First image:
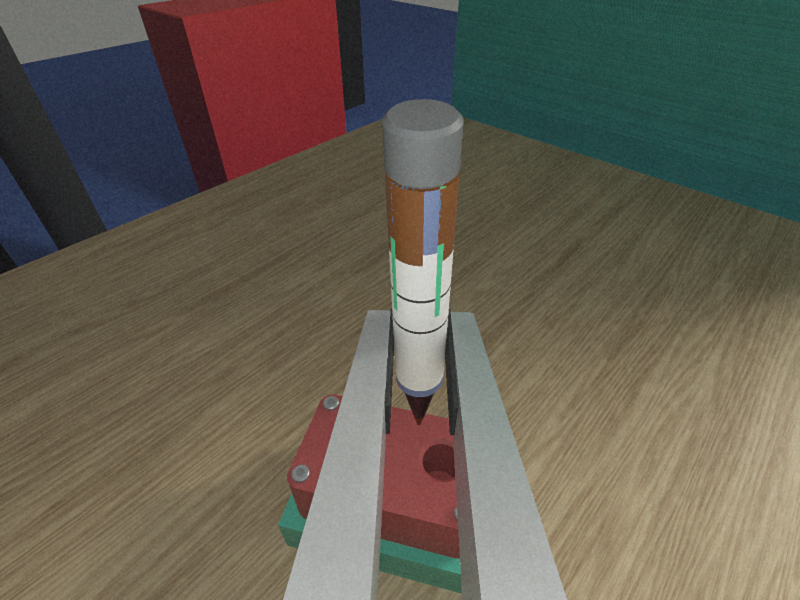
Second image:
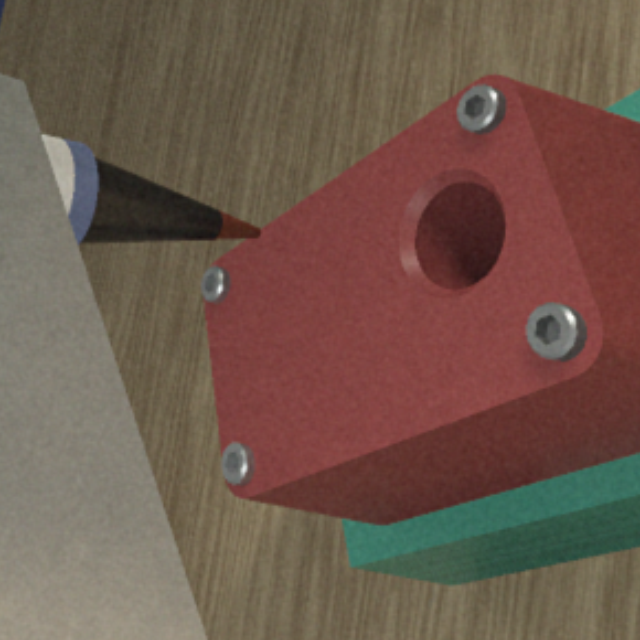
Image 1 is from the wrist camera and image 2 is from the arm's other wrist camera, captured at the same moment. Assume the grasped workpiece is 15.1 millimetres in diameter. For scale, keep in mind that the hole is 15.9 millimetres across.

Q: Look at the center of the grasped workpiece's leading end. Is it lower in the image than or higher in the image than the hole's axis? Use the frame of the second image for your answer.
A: lower
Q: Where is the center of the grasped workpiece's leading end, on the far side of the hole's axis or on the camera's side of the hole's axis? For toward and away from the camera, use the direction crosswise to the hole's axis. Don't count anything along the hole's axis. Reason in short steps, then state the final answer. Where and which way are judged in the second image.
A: The second image: leading end at [257, 232], hole at [449, 232]
The first image: leading end at [418, 423], hole at [442, 459]
Let g be the gap along the axis, d the offset away from the second image's camera, and s the offset downward in the second image
s ≈ 7.4 mm
In the second image it looks 23.0 mm out along the axis: 0.73 g + 0.69 d - 0.02 s = 23.0
In the first image it looks -10.0 mm across the axis (right is positive): -0.76 d - 0.65 s = -10.0
Solving: g = 25.3 mm, d = 6.8 mm
Final answer: far side
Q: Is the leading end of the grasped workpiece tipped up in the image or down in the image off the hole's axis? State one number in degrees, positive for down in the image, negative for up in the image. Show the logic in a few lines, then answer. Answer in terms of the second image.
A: Leading end at [257, 232]
20 mm back along its center line: [136, 209]
If it were straight, that would be at [136, 199]
The difference has a component of 9.2 px down in the image
At about 7.21 px/mm, that's 9.2 / 7.21 = 1.3 mm
Its back end leans asin(1.3 / 20) = 4° that way, so its leading end points up in the image
Final answer: -4
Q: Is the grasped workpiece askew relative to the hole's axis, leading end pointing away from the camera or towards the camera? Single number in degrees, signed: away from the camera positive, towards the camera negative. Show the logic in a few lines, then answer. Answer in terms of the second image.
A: Leading end at [257, 232]
20 mm back along its center line: [136, 209]
If it were straight, that would be at [136, 199]
The difference has a component of 3.1 px towards the camera
At about 3.54 px/mm, that's 3.1 / 3.54 = 0.9 mm
Its back end leans asin(0.9 / 20) = 3° that way, so its leading end points away from the camera
Final answer: 3
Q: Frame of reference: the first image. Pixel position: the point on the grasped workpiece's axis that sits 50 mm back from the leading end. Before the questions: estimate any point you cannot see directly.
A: [420, 338]
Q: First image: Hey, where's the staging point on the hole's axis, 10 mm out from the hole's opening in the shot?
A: [443, 446]
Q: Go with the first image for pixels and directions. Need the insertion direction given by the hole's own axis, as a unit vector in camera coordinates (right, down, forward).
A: [0.00, 0.74, 0.68]
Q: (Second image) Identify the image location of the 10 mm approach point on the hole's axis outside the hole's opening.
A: [392, 216]
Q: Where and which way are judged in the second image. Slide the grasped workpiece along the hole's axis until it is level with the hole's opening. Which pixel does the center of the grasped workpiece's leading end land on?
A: [401, 272]
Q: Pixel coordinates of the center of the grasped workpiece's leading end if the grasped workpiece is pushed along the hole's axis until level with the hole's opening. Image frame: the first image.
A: [417, 458]
